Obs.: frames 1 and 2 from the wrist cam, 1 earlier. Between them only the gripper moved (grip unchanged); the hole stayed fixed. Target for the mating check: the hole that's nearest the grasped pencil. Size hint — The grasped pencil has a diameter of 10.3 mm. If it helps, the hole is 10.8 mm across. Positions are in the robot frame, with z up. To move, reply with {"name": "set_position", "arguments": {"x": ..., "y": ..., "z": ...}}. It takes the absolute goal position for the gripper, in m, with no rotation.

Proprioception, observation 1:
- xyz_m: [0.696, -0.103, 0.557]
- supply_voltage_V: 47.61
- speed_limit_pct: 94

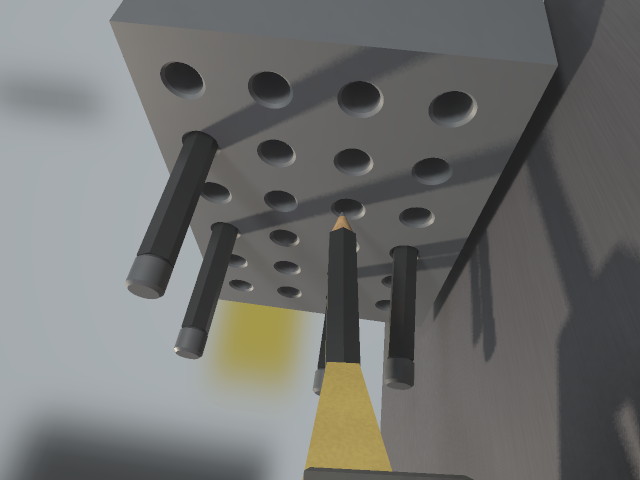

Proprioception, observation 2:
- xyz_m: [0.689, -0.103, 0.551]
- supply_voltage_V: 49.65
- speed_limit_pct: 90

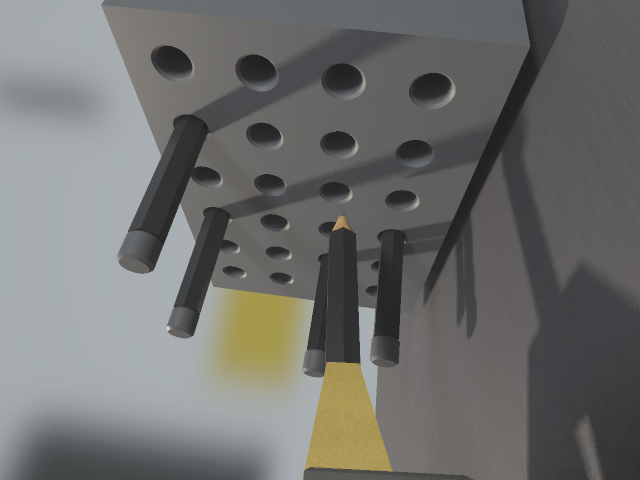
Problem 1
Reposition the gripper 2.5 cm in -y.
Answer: {"name": "set_position", "arguments": {"x": 0.689, "y": -0.128, "z": 0.551}}
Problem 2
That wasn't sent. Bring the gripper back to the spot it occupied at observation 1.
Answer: {"name": "set_position", "arguments": {"x": 0.696, "y": -0.103, "z": 0.557}}
